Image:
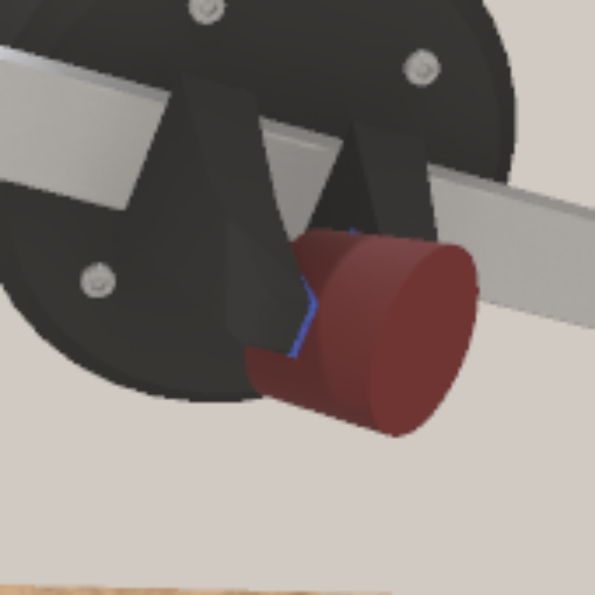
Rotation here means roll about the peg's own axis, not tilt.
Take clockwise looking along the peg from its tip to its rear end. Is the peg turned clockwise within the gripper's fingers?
Yes
